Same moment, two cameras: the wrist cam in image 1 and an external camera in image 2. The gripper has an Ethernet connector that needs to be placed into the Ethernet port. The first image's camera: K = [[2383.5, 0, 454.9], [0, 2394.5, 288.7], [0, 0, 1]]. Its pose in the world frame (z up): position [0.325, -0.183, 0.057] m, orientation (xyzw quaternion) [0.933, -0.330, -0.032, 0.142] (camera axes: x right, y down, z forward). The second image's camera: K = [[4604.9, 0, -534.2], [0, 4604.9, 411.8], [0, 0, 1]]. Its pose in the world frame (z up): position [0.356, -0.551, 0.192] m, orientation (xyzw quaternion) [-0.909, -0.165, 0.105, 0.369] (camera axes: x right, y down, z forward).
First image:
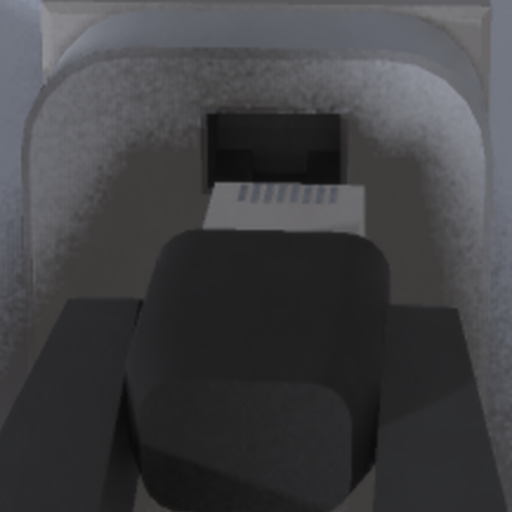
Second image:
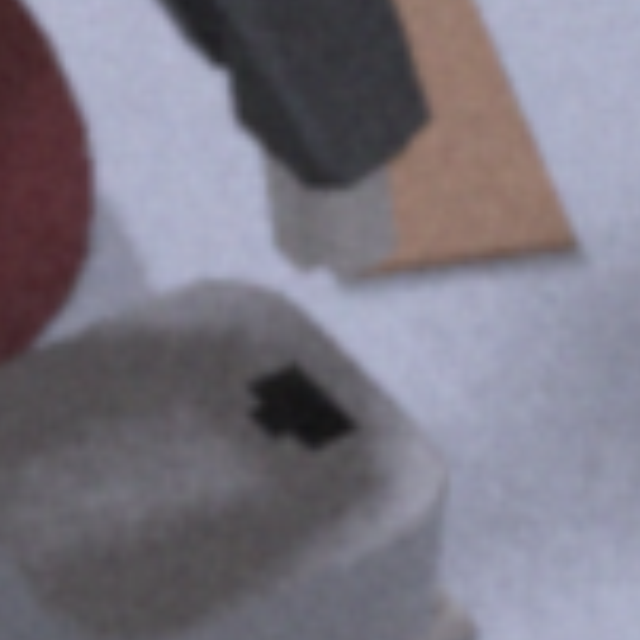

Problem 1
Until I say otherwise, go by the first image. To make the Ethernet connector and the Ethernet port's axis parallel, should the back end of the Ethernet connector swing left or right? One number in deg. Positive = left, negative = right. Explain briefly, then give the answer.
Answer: Tip at (290, 221)
30 mm back along its center line: (255, 401)
If it were straight, that would be at (275, 339)
The difference has a component of 22.2 px left
At about 14.99 px/mm, that's 22.2 / 14.99 = 1.5 mm
Its back end leans asin(1.5 / 30) = 3° that way, so its tip points right
Answer: -3
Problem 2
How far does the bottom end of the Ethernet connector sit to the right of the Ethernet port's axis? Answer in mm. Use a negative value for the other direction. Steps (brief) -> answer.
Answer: Tip at (290, 221), Ethernet port at (274, 151)
Gap along the axis ≈ 25.5 mm
Pushed straight in, it lands at (300, 146)
Its miss has a component of 25.7 px right
Scale that way ≈ 11.28 px/mm
Offset = 25.7 / 11.28 = 2.3 mm
Answer: 2.3
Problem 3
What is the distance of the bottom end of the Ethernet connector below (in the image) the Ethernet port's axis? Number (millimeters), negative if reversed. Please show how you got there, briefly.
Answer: Tip at (290, 221), Ethernet port at (274, 151)
Gap along the axis ≈ 25.5 mm
Pushed straight in, it lands at (300, 146)
Its miss has a component of 4.4 px toward the top of the picture
Scale that way ≈ 11.03 px/mm
Offset = 4.4 / 11.03 = 0.4 mm
Answer: -0.4
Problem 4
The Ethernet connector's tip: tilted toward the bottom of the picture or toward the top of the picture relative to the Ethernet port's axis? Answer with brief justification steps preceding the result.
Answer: Tip at (290, 221)
30 mm back along its center line: (255, 401)
If it were straight, that would be at (275, 339)
The difference has a component of 63.2 px toward the bottom of the picture
At about 14.26 px/mm, that's 63.2 / 14.26 = 4.4 mm
Its back end leans asin(4.4 / 30) = 8° that way, so its tip points toward the top of the picture
Answer: Up
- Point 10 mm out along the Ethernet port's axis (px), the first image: (269, 178)
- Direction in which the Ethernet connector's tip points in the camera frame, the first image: [0.02, -0.42, 0.91]
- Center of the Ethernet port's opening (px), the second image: (302, 407)
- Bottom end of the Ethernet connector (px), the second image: (335, 237)
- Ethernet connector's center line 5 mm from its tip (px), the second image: (330, 202)
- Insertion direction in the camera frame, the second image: [0.07, 0.70, 0.71]
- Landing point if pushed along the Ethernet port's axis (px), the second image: (319, 418)
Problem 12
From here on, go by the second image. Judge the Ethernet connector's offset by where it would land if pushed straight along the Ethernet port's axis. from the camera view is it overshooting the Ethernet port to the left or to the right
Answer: to the right
